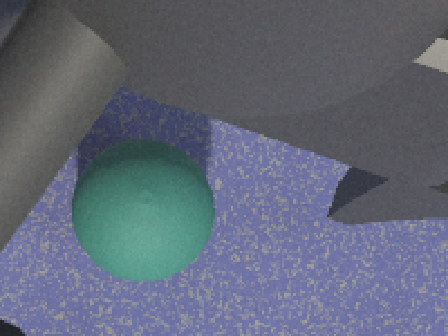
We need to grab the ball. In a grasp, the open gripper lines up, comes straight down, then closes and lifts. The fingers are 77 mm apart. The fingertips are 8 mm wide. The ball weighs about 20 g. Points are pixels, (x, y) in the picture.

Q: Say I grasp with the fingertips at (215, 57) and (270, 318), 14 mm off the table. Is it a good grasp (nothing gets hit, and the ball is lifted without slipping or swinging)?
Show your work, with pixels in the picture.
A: Way in: clear.
Between the pads: nothing. They close 5 mm to the side of it.
Answer: No.
